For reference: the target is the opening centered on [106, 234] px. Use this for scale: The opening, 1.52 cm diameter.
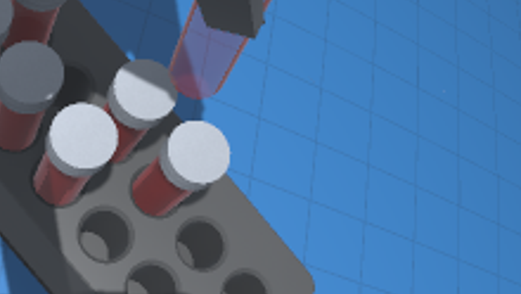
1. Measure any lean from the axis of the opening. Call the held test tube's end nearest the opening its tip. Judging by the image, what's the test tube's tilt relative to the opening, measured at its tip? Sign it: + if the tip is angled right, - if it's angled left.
9°

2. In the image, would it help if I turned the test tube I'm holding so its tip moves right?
No

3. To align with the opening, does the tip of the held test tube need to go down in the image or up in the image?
down

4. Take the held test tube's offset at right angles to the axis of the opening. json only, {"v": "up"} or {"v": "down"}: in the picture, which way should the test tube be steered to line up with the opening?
{"v": "down"}
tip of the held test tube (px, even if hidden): (196, 74)
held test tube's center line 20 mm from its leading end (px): (213, 38)
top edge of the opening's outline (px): (107, 209)
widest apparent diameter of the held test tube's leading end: 51 px
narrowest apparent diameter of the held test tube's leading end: 45 px
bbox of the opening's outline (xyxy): [81, 209, 130, 259]
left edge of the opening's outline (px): (81, 232)
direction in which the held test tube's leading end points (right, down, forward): [-0.26, 0.17, 0.95]
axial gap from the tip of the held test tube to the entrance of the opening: 50.4 mm
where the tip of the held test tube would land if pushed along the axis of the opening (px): (142, 139)
